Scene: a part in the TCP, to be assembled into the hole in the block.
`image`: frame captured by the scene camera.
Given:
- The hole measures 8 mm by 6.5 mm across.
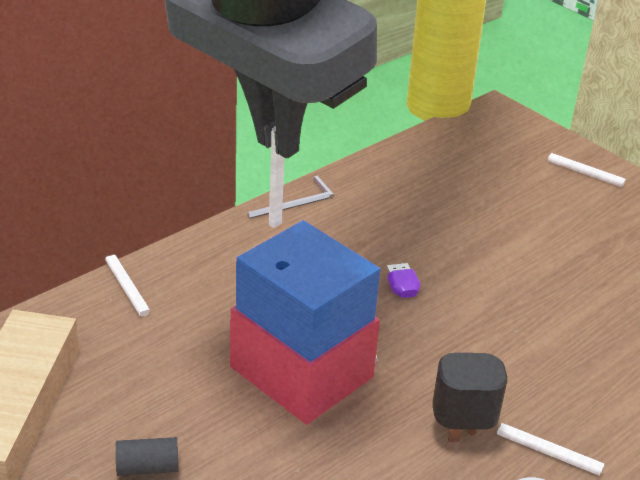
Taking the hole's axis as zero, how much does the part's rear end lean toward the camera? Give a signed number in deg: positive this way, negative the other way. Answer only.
0.0
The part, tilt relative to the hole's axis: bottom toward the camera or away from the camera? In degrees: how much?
0.0°
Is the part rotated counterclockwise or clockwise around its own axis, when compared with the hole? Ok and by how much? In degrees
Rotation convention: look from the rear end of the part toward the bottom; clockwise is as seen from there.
Unclear from this view: probably between 22.0° clockwise and 7.0° counterclockwise. I'd look again from closer, or from another side.
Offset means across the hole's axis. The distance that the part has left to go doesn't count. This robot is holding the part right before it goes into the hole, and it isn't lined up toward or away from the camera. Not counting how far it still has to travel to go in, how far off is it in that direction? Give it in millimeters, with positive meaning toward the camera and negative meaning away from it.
-8.3 mm
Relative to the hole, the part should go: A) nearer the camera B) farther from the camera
A
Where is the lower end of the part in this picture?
(275, 224)
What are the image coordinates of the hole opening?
(282, 265)
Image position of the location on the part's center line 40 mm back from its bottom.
(277, 161)
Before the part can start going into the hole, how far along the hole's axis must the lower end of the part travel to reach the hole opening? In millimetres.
21.5 mm
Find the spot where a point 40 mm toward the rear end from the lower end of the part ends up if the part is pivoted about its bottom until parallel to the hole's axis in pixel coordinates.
(277, 161)
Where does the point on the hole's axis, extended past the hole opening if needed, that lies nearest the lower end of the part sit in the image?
(284, 233)
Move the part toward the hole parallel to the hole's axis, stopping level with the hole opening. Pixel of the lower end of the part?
(274, 255)
